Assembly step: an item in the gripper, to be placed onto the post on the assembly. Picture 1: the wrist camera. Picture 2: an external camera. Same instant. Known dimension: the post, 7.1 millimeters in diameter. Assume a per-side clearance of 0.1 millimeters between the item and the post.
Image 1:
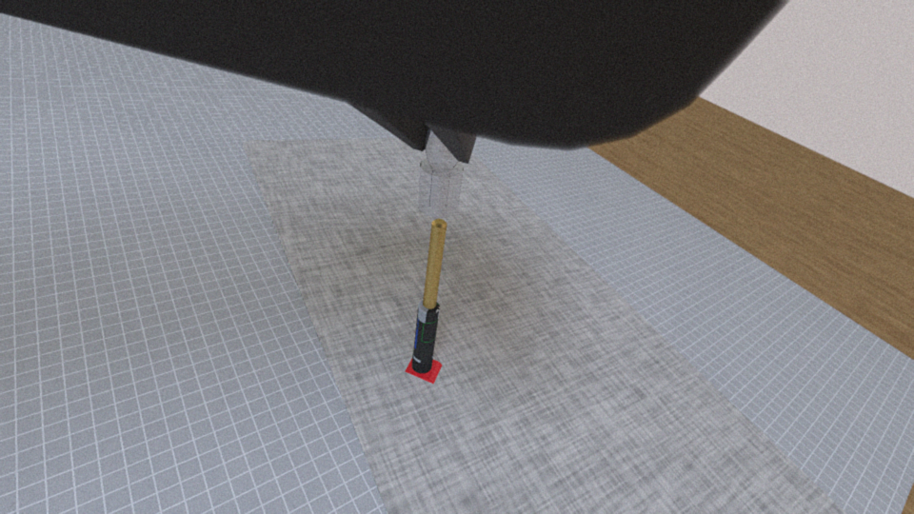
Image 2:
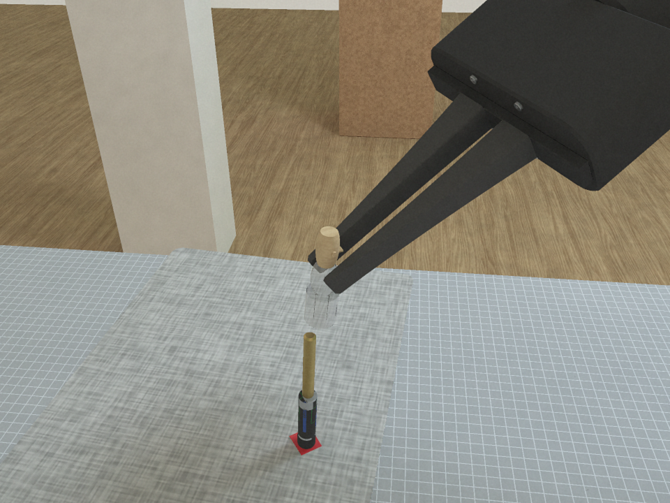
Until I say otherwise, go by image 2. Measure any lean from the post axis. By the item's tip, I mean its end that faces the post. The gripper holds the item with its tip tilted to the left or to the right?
The tip is tilted to the left.
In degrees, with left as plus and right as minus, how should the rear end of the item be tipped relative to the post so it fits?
+3°
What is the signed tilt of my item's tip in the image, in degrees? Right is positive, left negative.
-3°
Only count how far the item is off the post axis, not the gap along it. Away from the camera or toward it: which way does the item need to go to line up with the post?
toward
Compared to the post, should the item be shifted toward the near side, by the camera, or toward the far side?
Toward the near side, 3 mm.
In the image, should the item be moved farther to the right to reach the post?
No
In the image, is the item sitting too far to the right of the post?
Yes
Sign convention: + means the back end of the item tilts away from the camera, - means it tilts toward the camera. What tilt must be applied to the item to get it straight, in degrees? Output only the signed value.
-2
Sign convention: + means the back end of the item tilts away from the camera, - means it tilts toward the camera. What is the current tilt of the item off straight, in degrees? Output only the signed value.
+2
